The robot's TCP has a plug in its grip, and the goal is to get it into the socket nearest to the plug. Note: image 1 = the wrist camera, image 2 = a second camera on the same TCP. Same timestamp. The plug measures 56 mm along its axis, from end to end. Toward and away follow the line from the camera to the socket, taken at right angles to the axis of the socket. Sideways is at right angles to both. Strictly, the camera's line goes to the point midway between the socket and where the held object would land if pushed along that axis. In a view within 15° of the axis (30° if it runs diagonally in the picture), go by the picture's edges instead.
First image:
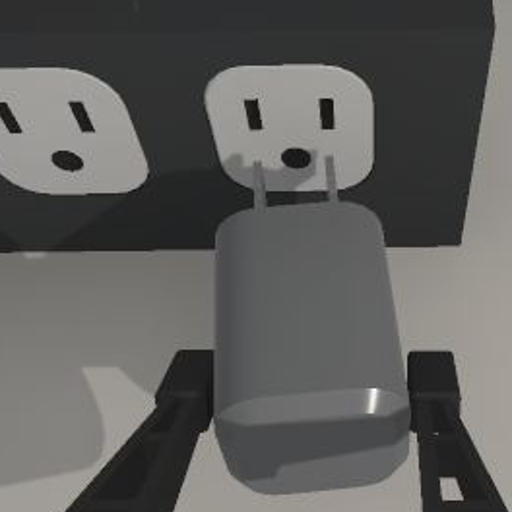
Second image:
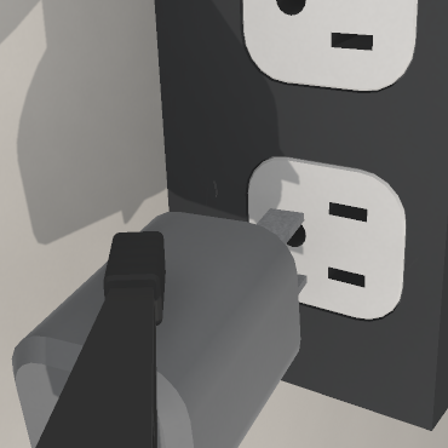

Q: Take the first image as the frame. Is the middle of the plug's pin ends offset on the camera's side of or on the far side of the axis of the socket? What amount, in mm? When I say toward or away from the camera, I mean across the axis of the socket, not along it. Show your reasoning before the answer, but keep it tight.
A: The first image: tip at (297, 191), socket at (293, 135)
The second image: tip at (263, 240), socket at (321, 239)
Let g be the gap along the axis, d the offset away from the first image's camera, and s the offset to the right in the first image
s ≈ 1.1 mm
In the first image it looks 10.0 mm out along the axis: 0.73 g + 0.68 d = 10.0
In the second image it looks -6.2 mm across the axis (down is positive): -0.79 d + 0.62 s = -6.2
Solving: g = 5.6 mm, d = 8.7 mm
Answer: 8.7 mm to the far side
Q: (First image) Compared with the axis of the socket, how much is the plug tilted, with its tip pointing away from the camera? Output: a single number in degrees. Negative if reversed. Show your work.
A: Tip at (297, 191)
50 mm back along its center line: (314, 421)
If it were straight, that would be at (288, 442)
The difference has a component of 17.5 px towards the camera
At about 2.45 px/mm, that's 17.5 / 2.45 = 7.1 mm
Its back end leans asin(7.1 / 50) = 8° that way, so its tip points away from the camera
Answer: +8
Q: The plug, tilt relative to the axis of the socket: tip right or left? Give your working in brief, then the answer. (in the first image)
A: Tip at (297, 191)
50 mm back along its center line: (314, 421)
If it were straight, that would be at (288, 442)
The difference has a component of 24.8 px right
At about 6.51 px/mm, that's 24.8 / 6.51 = 3.8 mm
Its back end leans asin(3.8 / 50) = 4° that way, so its tip points left
Answer: Left
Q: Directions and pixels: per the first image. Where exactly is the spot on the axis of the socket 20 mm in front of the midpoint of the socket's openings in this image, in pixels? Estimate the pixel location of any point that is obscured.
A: (289, 226)
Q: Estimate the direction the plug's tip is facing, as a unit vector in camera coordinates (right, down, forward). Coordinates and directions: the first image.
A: [-0.11, -0.83, 0.55]
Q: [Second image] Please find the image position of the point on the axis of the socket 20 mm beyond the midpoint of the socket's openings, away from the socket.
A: (263, 284)
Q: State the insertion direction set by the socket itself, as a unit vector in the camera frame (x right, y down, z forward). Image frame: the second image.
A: [0.59, -0.35, 0.73]
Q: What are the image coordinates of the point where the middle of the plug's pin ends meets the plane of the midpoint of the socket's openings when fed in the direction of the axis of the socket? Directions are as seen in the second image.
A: (278, 230)
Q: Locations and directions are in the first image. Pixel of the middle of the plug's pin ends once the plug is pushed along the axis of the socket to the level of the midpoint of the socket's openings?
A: (297, 169)
